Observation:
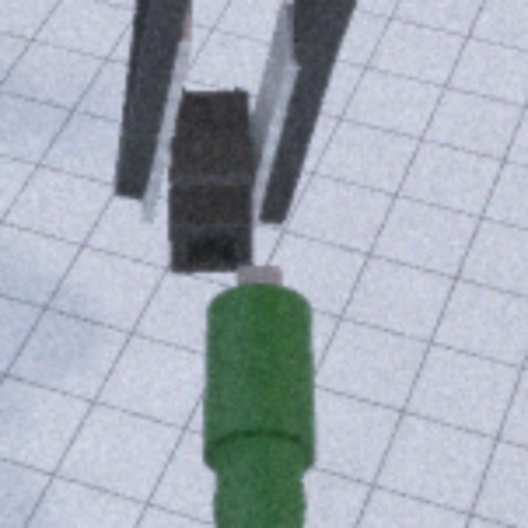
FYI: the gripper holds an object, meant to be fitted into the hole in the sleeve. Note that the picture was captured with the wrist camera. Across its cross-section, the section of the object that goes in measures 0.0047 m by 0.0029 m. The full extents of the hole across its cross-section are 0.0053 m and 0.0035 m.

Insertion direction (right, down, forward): [-0.02, -0.78, 0.63]
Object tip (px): [259, 275]
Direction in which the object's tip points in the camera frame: [0.00, -0.80, 0.61]

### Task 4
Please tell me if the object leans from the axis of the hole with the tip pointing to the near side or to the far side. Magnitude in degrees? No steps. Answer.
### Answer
1.5 degrees to the near side

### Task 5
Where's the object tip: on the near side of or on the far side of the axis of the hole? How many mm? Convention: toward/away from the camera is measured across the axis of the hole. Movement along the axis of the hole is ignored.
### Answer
0.2 mm to the far side
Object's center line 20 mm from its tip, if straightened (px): [264, 421]
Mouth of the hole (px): [211, 251]
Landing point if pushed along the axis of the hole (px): [258, 251]

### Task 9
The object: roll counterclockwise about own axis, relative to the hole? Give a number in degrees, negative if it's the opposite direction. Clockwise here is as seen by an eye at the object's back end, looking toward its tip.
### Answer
0.0
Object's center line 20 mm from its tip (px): [259, 425]

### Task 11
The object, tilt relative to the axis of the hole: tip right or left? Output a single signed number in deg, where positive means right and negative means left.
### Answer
1.5

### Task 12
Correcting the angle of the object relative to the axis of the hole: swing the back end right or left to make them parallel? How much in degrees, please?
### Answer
1.5 degrees right
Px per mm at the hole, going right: 9.6
